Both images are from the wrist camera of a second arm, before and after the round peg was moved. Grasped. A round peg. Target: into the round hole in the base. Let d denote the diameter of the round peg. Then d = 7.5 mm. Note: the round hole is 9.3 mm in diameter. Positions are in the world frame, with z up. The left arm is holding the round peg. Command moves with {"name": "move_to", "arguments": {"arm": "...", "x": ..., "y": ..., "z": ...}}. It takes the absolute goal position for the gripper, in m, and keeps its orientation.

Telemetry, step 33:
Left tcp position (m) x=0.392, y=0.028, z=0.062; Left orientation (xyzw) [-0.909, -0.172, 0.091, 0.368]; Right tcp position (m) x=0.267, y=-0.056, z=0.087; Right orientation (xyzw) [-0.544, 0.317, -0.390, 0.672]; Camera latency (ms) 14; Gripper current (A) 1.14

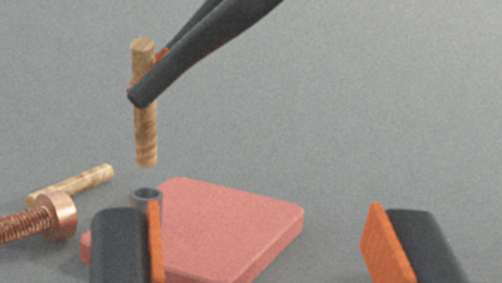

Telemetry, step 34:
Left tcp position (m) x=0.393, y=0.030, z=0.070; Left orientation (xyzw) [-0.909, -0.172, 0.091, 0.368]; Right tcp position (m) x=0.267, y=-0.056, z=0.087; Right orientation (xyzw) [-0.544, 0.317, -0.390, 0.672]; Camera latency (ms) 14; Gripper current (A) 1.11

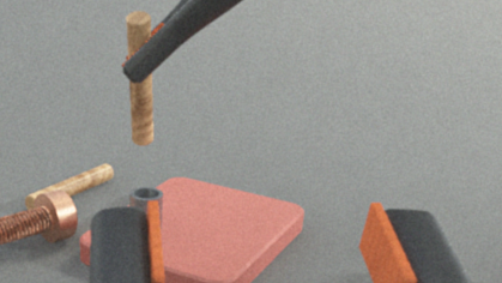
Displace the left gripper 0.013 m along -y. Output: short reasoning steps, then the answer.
Now at x=0.393, y=0.030, z=0.070
Move by x=0.000, y=-0.013, z=0.000
x: 0.393 + 0.000 = 0.393
y: 0.030 - 0.013 = 0.017
z: 0.070 + 0.000 = 0.070
Answer: {"name": "move_to", "arguments": {"arm": "left", "x": 0.393, "y": 0.017, "z": 0.070}}
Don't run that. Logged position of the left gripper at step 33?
x=0.392, y=0.028, z=0.062
